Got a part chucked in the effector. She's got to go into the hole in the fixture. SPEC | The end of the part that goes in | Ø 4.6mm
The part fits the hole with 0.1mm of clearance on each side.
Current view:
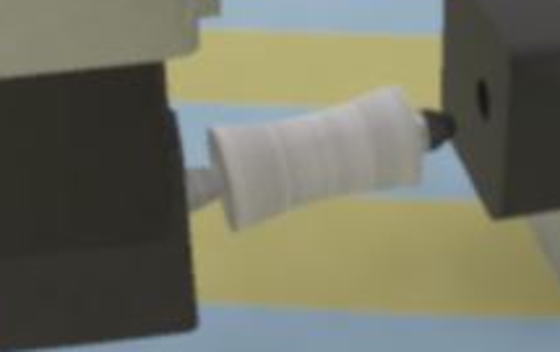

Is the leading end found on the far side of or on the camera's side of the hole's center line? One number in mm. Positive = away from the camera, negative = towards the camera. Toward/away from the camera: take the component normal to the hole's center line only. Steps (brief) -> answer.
Leading end at (452,123), hole at (483,99)
Gap along the axis ≈ 4.2 mm
Pushed straight in, it lands at (489,118)
Its miss has a component of 4.0 px towards the camera
Scale that way ≈ 2.66 px/mm
Offset = 4.0 / 2.66 = 1.5 mm
Answer: -1.5
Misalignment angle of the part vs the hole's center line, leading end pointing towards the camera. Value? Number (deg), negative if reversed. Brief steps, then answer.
If it were straight, the part would be seen about 75° from end-on
It's seen about 70° from end-on
Its tail end leans 75 - 70 = 5° towards the camera, so its leading end points away from the camera
Answer: -5
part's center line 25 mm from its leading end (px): (222,180)
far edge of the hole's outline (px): (477,100)
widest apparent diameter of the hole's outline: 44 px
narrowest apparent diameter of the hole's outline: 12 px
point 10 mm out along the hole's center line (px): (392,111)
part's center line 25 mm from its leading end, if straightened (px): (215,155)
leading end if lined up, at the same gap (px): (446,104)
